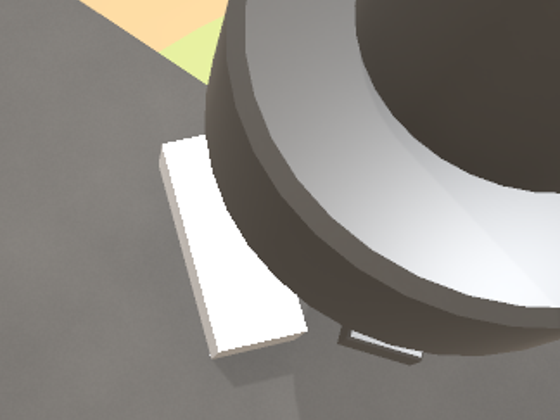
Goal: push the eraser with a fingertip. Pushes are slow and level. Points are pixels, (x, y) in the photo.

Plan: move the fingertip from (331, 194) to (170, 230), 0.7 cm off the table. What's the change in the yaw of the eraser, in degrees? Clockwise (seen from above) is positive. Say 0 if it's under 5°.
-52
